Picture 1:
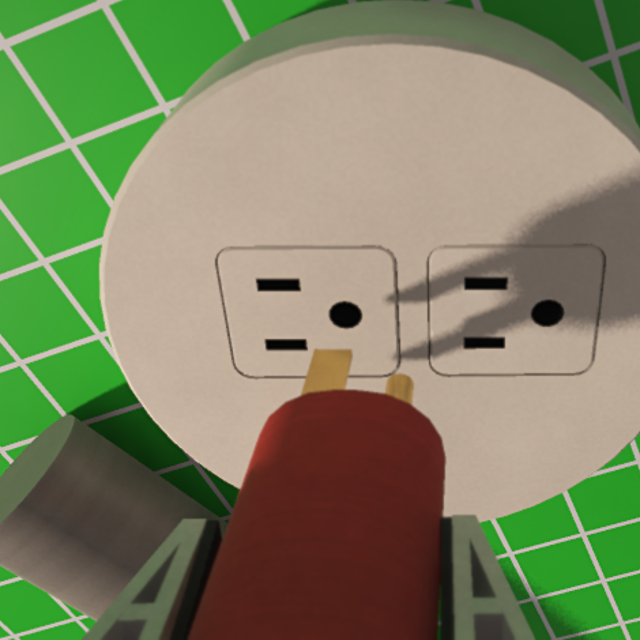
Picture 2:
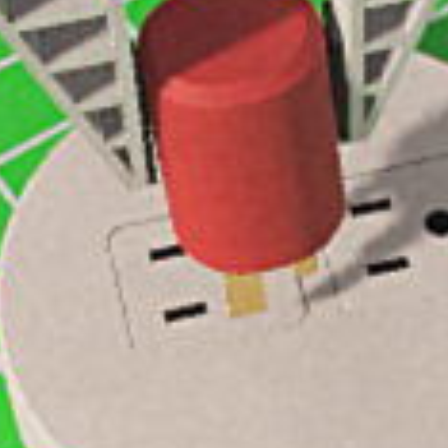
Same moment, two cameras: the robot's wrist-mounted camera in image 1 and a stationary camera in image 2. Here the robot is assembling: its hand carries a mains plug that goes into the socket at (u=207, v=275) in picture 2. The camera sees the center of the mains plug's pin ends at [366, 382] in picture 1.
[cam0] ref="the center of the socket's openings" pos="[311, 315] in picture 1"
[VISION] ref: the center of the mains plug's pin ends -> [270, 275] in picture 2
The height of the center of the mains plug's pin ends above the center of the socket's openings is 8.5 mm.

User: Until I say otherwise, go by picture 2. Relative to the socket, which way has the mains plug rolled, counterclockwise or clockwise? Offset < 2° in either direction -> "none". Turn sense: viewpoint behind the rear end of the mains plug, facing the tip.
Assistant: none
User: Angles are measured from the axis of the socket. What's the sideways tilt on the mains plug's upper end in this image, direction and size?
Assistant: Left, 3°
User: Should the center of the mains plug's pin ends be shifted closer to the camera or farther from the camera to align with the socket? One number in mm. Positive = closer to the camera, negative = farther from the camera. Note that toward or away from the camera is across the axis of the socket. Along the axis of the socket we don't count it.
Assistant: -7.1
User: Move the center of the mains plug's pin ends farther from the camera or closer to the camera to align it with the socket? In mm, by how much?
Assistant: farther, 7.1 mm
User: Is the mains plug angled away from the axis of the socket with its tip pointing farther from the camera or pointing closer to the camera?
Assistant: closer
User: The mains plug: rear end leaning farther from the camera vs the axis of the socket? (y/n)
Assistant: yes
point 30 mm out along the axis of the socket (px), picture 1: [285, 433]
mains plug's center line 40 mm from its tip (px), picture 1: [330, 567]
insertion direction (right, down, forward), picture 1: [-0.03, -0.53, 0.85]
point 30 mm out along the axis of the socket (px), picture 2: [194, 175]
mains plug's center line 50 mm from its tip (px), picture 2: [237, 88]
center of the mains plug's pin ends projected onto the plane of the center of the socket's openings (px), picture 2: [273, 302]
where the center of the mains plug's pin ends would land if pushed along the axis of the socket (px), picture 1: [369, 352]
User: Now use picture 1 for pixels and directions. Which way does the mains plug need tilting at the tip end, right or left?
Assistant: Left
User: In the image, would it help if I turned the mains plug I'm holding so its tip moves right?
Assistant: No
